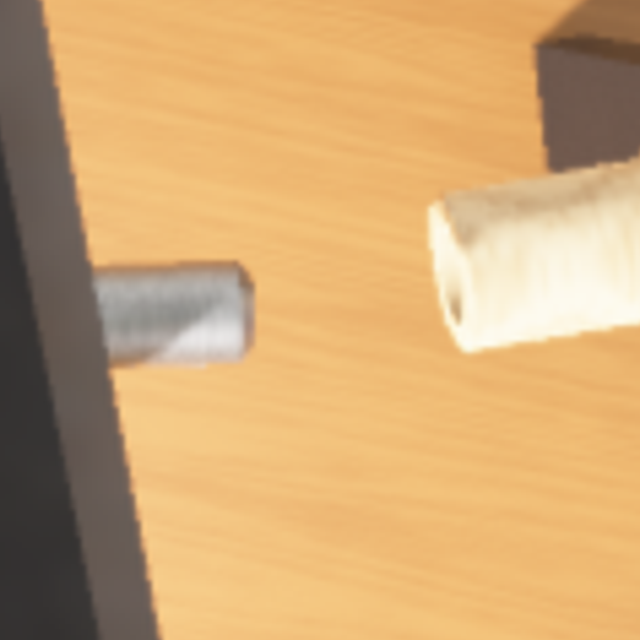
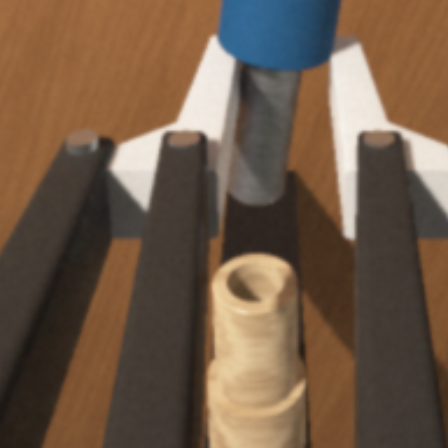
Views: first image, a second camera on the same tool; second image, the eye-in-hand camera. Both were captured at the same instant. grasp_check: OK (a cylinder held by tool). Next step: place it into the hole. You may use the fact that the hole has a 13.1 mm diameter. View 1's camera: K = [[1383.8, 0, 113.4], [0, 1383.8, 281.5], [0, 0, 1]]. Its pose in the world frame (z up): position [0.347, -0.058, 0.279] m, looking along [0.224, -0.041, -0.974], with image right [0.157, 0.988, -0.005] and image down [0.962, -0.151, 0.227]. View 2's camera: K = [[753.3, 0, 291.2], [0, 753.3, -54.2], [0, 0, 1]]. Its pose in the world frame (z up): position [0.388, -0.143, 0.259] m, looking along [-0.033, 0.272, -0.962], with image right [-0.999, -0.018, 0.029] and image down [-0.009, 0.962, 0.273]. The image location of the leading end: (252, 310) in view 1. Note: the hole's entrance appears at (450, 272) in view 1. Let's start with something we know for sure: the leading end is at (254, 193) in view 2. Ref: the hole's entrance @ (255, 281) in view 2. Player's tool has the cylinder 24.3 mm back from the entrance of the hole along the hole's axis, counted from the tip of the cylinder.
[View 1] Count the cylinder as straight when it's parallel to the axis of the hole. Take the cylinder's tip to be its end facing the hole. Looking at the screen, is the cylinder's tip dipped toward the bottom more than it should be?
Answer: Yes
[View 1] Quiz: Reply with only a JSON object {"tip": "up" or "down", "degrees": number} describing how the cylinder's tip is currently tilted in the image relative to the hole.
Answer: {"tip": "down", "degrees": 7}
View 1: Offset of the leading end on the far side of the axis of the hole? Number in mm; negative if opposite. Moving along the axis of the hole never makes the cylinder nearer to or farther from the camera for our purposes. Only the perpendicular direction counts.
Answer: -2
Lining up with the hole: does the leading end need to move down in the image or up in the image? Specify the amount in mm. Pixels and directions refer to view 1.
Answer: up, 1 mm
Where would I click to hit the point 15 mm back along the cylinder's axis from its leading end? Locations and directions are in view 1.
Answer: (127, 315)
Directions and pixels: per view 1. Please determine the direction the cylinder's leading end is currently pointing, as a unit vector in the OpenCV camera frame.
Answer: [1.00, -0.04, -0.01]
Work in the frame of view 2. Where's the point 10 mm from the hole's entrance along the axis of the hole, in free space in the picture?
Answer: (254, 243)
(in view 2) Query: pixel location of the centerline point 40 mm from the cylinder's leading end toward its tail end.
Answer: (278, 20)
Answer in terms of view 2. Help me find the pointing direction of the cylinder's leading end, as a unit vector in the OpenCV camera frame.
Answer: [-0.14, 0.95, 0.27]
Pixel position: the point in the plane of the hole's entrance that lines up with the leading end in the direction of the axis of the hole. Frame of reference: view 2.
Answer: (255, 289)
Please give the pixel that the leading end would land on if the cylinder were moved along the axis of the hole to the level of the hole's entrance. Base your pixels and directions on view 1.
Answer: (454, 276)
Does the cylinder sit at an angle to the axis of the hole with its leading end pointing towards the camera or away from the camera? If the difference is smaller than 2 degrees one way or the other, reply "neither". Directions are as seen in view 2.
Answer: neither
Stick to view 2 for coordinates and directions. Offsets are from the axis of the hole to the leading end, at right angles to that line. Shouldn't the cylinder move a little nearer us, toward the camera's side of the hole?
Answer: No
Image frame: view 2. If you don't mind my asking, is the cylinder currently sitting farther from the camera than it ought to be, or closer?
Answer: closer
